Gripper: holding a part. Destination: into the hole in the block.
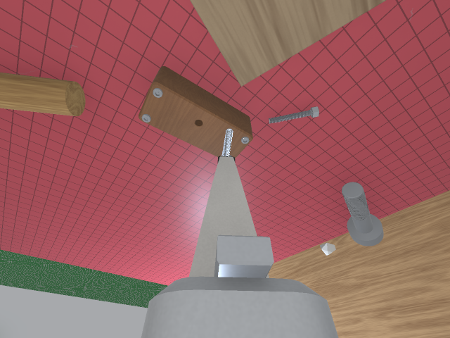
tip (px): (229, 130)
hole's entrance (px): (198, 123)
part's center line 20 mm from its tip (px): (226, 152)
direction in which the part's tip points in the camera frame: [0.13, -0.81, 0.57]
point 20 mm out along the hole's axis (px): (196, 140)
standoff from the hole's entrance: 4 mm
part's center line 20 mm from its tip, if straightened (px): (230, 148)
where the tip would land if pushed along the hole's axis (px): (229, 127)
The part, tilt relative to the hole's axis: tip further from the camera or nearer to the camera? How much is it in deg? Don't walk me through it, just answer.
nearer, 10 degrees
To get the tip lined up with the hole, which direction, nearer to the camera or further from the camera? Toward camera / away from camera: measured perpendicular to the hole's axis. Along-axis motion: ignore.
nearer
